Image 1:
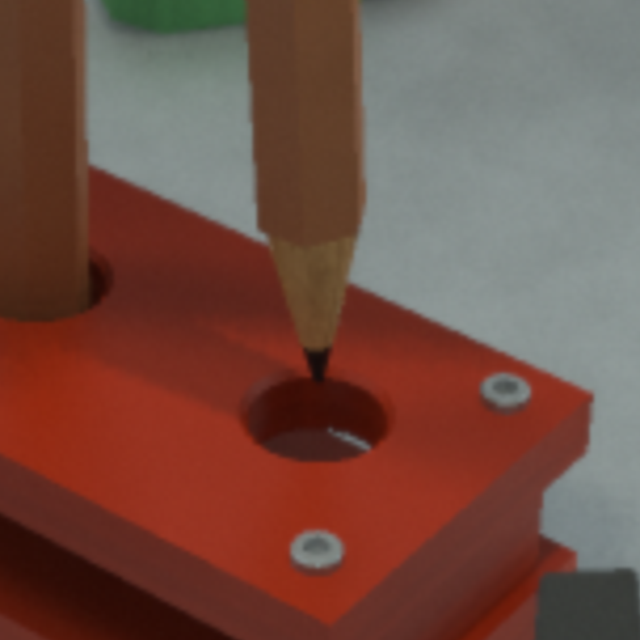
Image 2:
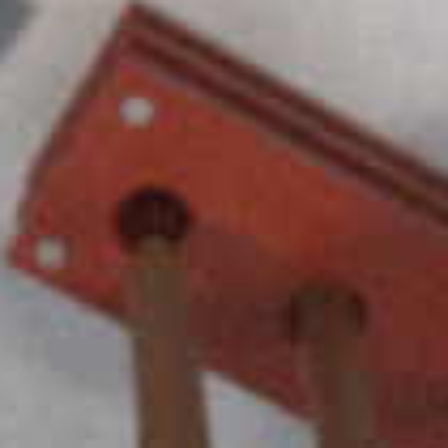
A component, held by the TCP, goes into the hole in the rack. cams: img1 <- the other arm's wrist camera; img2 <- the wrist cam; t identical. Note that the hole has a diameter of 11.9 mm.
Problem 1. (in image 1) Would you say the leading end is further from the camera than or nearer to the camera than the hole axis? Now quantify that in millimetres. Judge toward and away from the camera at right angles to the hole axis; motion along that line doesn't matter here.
0.0 mm

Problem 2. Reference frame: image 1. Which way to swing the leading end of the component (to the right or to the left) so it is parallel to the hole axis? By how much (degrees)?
Left, 4 degrees

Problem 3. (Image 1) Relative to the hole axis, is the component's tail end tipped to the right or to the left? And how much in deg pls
Left, 4 degrees

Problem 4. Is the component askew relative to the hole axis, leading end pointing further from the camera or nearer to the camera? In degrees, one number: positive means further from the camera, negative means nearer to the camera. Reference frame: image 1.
-1

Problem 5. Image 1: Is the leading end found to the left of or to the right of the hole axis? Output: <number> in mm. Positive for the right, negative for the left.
0.0
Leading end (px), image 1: (318, 379)
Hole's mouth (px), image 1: (317, 413)
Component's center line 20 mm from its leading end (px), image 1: (310, 175)
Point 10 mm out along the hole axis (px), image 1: (320, 315)
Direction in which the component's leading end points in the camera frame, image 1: [0.00, 0.85, 0.53]
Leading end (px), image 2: (152, 233)
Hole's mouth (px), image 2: (152, 224)
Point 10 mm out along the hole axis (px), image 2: (151, 250)
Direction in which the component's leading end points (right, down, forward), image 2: [-0.10, -0.30, 0.95]
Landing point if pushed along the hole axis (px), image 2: (152, 224)
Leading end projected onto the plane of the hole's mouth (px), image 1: (317, 413)
